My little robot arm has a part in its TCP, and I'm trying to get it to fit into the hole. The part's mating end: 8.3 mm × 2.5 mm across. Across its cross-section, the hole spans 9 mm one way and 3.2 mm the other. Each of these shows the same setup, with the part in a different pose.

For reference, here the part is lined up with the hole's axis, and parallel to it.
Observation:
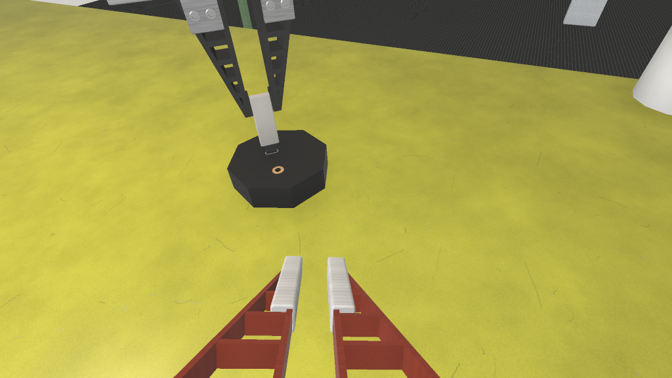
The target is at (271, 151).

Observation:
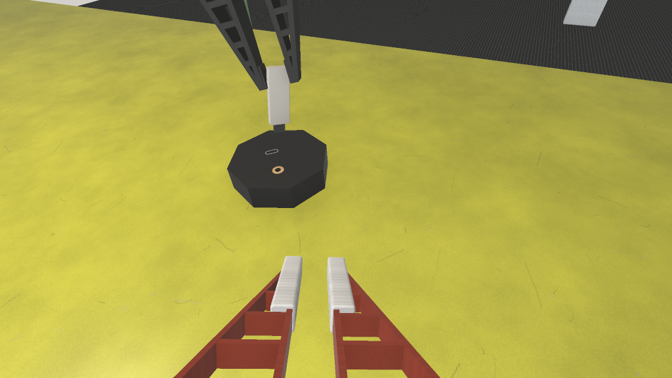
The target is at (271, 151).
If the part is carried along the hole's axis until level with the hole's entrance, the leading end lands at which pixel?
(284, 155)

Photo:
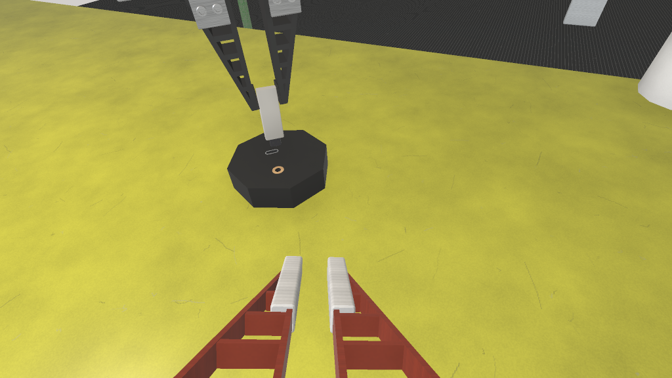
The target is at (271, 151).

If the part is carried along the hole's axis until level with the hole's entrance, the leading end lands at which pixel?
(276, 149)

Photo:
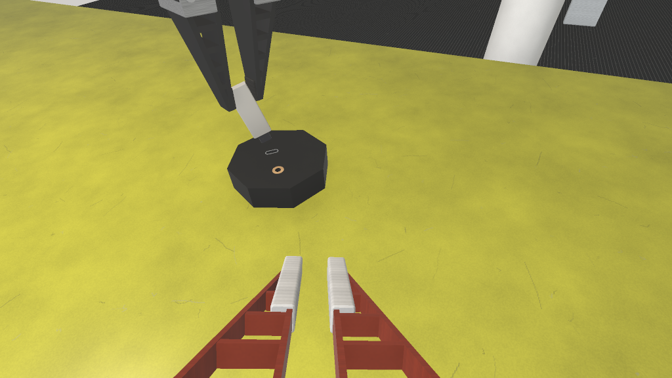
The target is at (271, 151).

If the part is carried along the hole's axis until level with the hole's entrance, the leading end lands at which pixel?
(269, 153)

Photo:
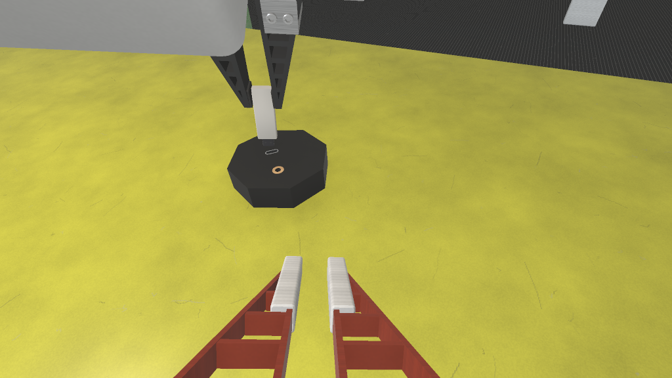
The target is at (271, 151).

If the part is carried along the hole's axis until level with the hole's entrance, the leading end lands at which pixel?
(270, 153)

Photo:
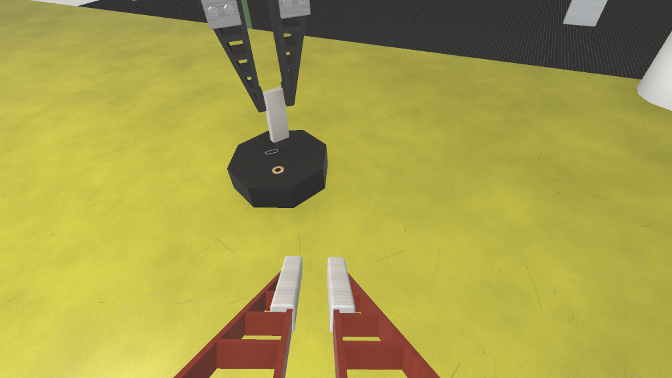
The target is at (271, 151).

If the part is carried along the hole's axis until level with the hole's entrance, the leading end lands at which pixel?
(281, 148)

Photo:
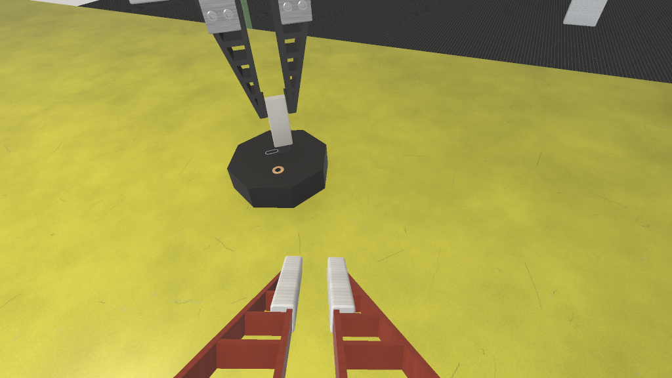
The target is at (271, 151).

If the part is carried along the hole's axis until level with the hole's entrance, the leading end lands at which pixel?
(284, 151)

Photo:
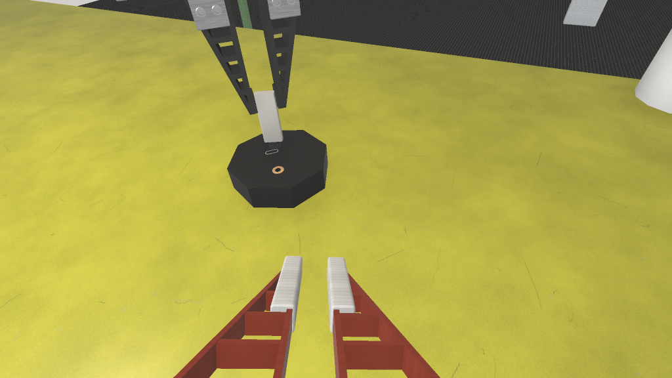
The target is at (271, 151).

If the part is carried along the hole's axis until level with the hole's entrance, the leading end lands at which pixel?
(276, 150)
